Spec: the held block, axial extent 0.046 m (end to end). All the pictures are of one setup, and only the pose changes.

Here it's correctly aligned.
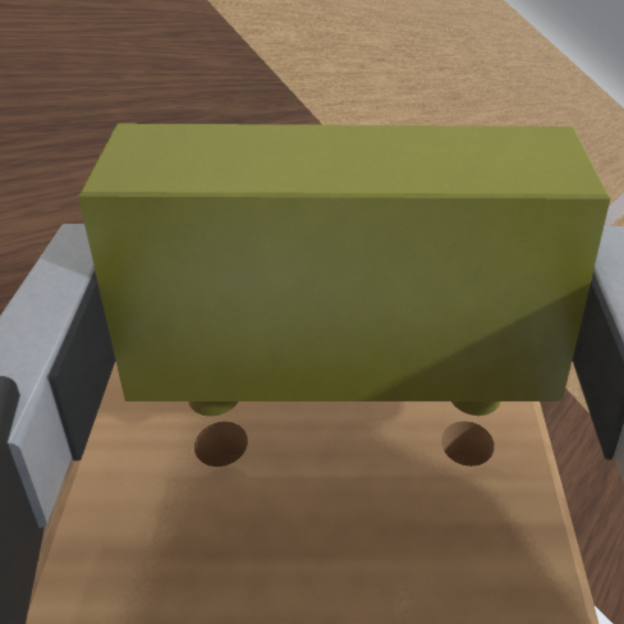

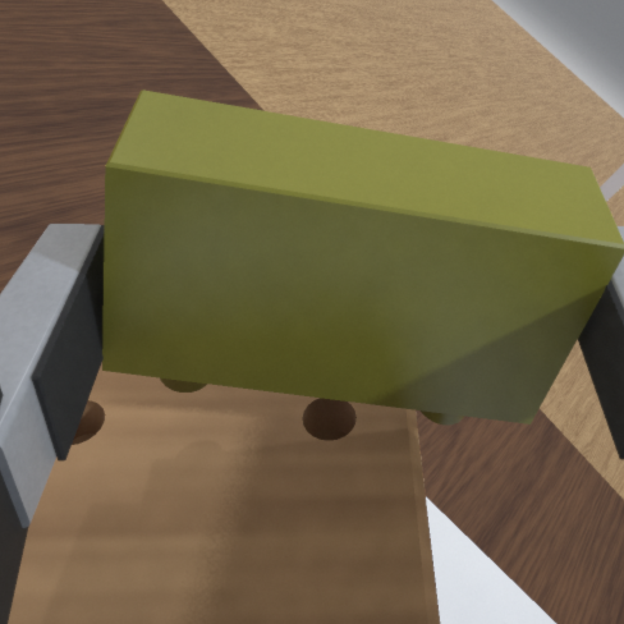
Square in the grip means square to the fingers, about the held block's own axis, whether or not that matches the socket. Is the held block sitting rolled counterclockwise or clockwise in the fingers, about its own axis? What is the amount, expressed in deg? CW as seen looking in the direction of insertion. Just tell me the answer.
0°

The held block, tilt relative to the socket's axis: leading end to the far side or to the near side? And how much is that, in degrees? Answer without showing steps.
Far side, 5°

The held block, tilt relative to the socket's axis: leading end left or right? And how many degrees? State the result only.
Left, 10°
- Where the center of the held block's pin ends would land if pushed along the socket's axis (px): (316, 418)

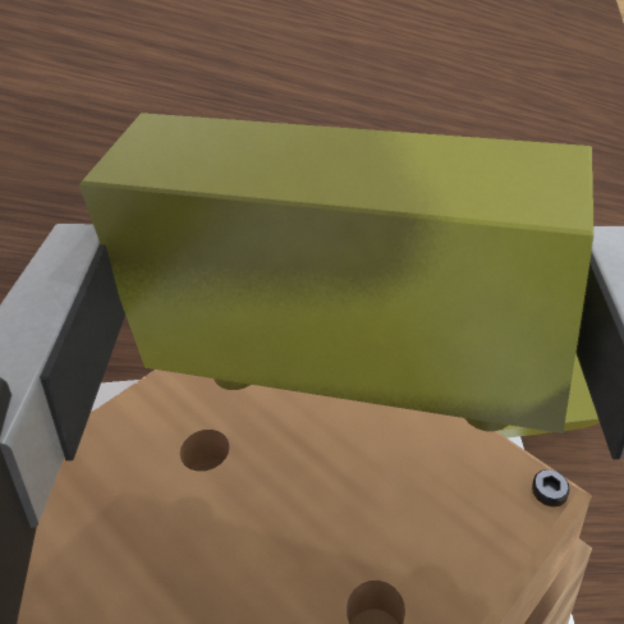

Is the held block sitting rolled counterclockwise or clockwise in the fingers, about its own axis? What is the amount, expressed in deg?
Clockwise, 14°

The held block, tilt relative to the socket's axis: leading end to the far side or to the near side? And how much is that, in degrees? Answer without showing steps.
Far side, 3°

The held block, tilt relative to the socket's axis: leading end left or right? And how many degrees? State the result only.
Right, 5°
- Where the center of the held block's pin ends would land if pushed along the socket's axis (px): (356, 474)

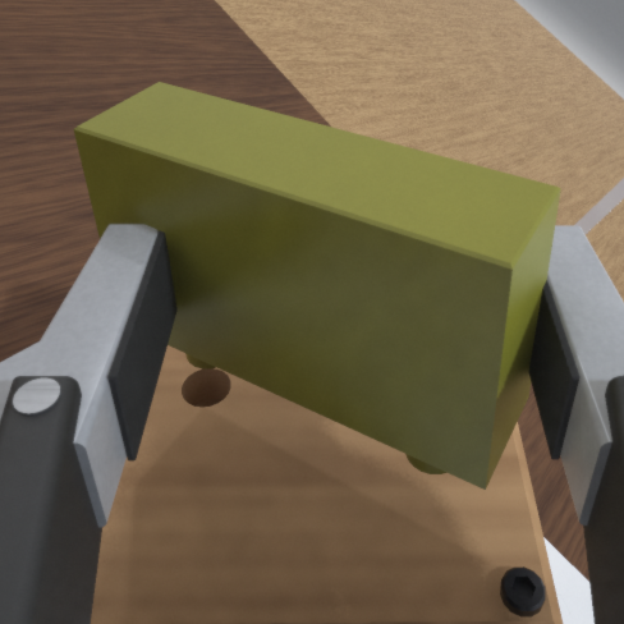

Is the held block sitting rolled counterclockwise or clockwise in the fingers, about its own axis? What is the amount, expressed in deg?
Clockwise, 30°

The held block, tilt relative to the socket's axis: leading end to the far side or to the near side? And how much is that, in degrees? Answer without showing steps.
Near side, 2°

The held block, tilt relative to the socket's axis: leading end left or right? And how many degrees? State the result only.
Right, 1°
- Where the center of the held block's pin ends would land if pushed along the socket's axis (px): (315, 449)

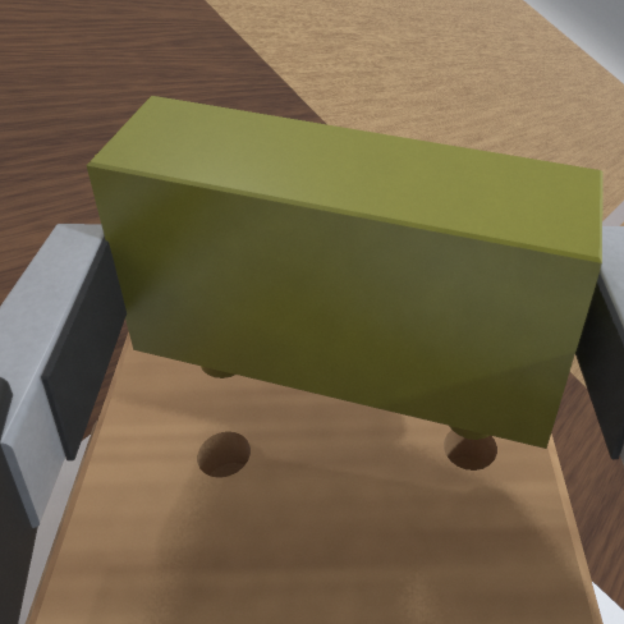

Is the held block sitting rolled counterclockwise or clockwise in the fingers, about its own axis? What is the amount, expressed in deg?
Clockwise, 16°

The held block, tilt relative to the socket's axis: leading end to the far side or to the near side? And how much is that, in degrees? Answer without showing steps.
Far side, 5°

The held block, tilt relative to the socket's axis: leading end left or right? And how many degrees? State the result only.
Left, 2°
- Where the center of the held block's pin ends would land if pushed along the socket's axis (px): (346, 436)

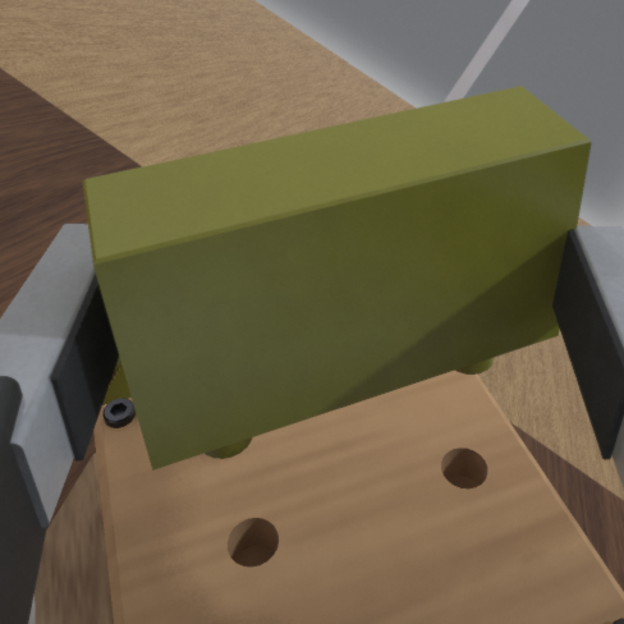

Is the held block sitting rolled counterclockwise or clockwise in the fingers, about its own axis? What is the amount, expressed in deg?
Counterclockwise, 20°

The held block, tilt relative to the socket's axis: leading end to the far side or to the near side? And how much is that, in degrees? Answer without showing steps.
Far side, 1°

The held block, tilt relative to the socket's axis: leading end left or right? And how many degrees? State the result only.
Right, 2°
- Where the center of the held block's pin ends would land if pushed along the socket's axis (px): (351, 507)

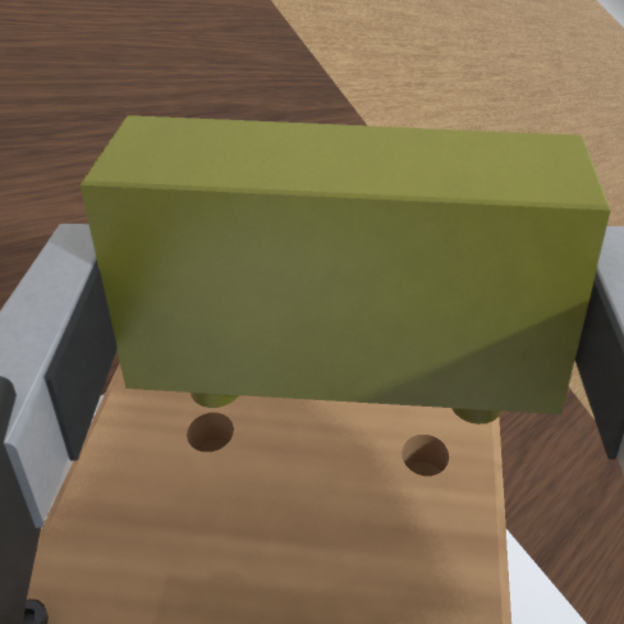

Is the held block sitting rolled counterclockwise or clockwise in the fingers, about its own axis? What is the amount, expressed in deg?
Clockwise, 4°

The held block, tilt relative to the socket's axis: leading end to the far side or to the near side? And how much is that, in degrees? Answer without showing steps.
Near side, 2°

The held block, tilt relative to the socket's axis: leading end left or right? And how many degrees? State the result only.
Right, 1°
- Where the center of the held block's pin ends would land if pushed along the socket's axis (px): (342, 492)

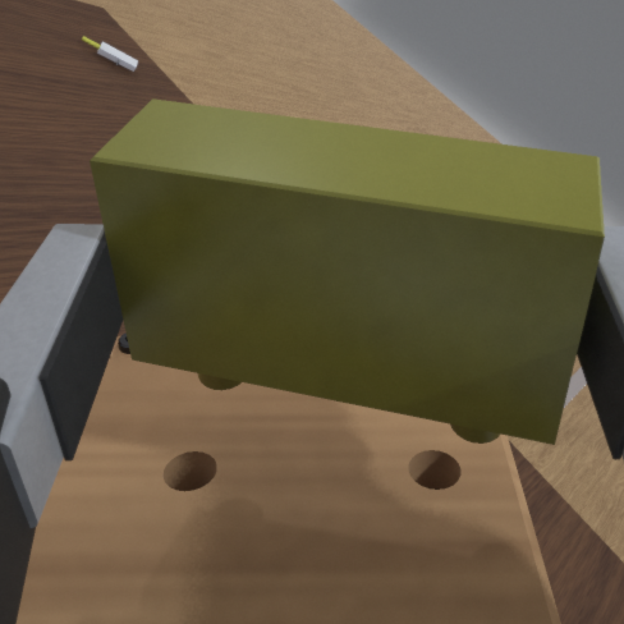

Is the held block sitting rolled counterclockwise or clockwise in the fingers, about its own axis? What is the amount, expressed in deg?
Clockwise, 14°

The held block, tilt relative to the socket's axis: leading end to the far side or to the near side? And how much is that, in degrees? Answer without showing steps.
Far side, 11°

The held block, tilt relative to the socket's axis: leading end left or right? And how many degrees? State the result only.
0°
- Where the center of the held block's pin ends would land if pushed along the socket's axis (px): (345, 476)
